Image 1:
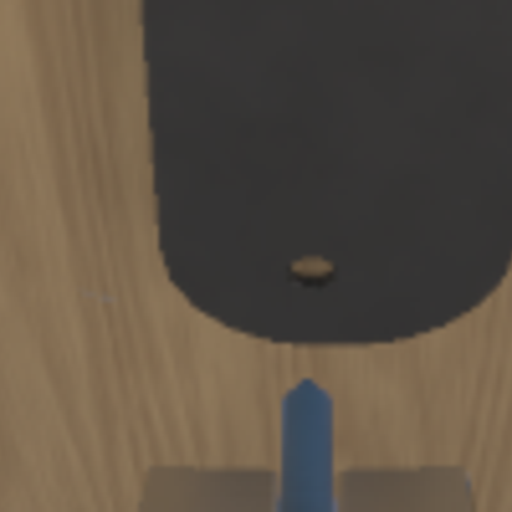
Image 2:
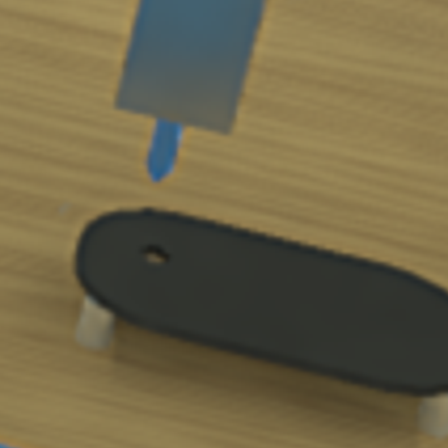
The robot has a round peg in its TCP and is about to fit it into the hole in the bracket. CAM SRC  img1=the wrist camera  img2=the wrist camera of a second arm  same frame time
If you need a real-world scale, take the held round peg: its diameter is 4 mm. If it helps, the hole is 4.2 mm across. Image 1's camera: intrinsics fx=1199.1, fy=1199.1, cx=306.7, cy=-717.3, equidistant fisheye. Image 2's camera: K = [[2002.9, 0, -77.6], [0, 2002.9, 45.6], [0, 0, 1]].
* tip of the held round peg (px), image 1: (307, 381)
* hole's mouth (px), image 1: (312, 274)
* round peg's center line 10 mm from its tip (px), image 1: (307, 468)
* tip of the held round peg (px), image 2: (155, 180)
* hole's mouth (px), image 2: (155, 253)
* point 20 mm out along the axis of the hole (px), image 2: (186, 135)
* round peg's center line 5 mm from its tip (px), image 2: (163, 150)
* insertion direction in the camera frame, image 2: [-0.16, 0.88, 0.44]
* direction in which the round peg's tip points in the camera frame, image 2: [-0.16, 0.88, 0.44]
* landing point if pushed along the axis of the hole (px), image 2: (138, 247)
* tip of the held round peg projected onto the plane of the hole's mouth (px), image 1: (307, 291)
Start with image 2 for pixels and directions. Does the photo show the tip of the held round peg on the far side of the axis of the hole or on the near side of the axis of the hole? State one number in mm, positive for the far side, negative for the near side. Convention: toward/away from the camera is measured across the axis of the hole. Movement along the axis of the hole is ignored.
+0.4
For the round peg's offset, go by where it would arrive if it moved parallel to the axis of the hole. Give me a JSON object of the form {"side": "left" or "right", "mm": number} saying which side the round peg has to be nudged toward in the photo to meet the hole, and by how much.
{"side": "right", "mm": 2.6}
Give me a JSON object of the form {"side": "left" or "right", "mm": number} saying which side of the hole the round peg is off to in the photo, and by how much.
{"side": "left", "mm": 2.6}
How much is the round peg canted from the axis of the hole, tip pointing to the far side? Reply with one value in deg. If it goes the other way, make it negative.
0.0
